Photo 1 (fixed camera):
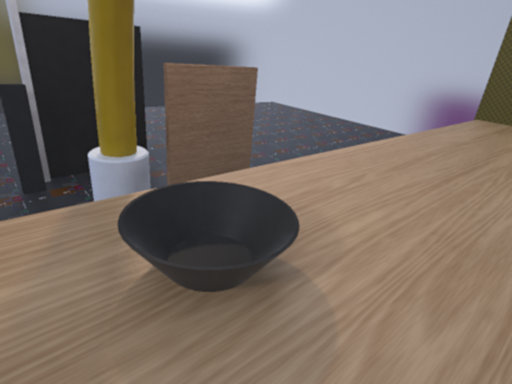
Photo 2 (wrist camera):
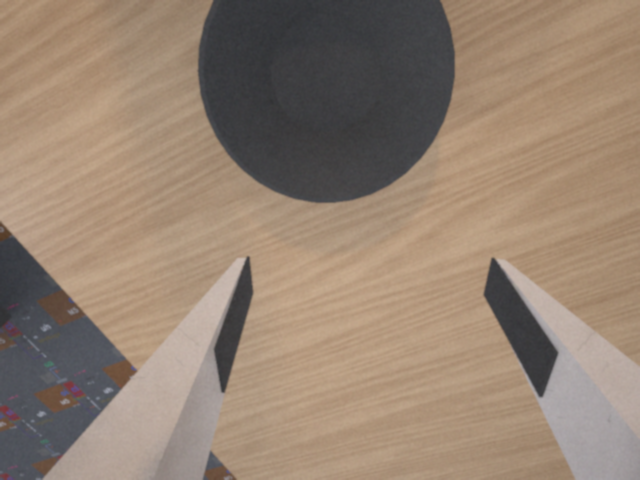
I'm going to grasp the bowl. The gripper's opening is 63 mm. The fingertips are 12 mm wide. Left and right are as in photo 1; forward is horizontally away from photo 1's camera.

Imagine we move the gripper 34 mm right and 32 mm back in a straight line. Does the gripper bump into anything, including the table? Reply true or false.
false
